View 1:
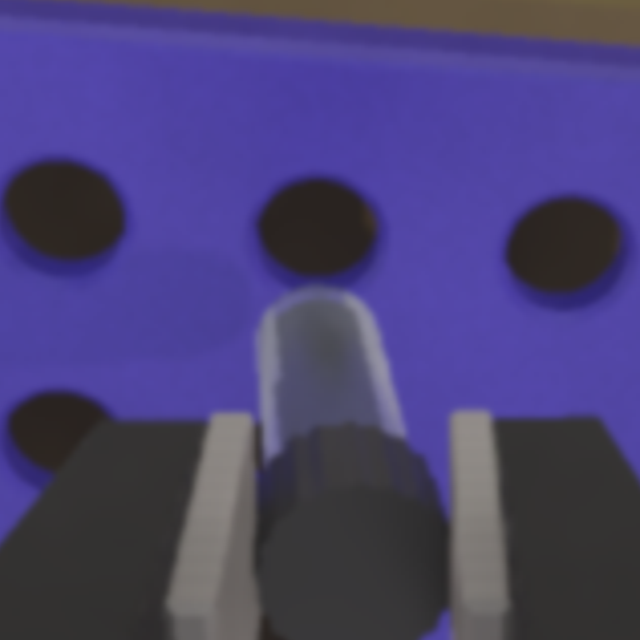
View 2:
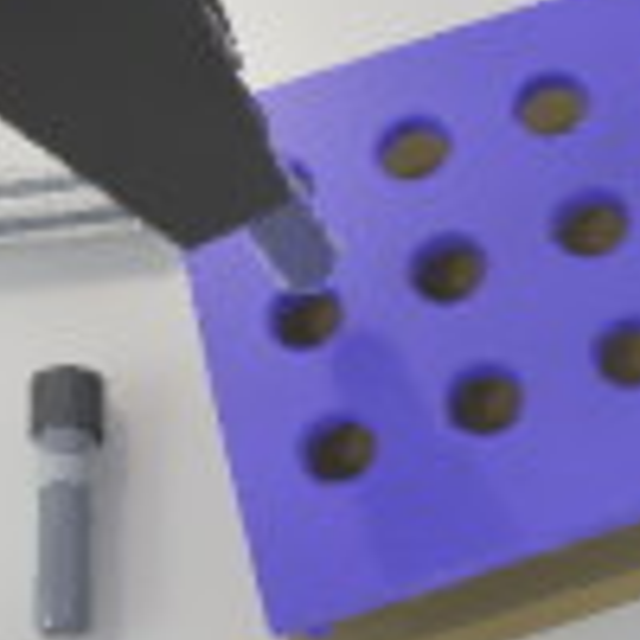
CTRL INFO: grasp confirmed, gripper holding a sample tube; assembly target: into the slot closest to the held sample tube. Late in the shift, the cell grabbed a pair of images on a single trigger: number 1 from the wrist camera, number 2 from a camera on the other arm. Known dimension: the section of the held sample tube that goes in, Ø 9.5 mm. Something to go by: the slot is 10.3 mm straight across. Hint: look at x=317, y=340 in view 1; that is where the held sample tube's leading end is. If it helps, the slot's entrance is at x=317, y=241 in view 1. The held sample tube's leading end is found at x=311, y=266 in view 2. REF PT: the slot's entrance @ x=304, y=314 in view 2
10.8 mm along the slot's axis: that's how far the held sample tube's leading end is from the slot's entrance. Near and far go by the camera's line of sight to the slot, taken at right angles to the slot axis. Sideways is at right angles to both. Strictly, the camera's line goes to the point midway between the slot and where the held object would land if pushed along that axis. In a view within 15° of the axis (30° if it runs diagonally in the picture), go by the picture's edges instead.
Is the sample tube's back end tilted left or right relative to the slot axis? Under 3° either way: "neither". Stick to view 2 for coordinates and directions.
left

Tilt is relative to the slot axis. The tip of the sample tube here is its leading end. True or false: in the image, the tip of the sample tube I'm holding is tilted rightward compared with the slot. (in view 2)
True
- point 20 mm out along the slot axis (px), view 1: x=317, y=346
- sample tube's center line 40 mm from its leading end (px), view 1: x=357, y=575
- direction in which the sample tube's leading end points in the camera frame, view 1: [-0.12, -0.40, 0.91]
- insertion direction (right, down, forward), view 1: [-0.06, -0.48, 0.87]
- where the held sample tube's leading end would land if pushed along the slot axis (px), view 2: x=330, y=303
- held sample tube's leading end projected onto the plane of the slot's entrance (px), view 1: x=317, y=284
